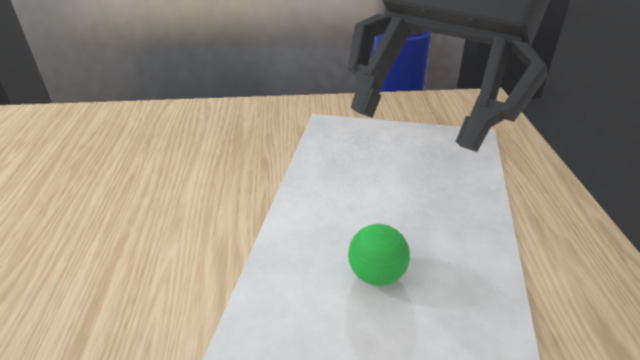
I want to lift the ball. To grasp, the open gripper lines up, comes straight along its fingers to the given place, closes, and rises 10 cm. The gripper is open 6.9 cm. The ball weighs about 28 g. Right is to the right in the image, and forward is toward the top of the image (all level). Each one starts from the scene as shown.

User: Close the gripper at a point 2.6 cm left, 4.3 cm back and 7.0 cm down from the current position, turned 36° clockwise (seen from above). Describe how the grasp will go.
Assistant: It's held firmly, and lifts cleanly.

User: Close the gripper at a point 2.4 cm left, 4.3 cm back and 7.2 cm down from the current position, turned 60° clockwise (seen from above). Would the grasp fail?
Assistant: No.

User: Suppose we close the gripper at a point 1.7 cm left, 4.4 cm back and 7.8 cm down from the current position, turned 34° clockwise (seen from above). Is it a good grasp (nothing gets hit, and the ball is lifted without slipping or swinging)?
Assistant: Yes.

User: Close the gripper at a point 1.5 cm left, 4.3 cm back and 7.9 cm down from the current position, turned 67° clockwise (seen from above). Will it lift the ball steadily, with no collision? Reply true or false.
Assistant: true

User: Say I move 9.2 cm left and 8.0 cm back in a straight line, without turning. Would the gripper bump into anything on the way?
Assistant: No
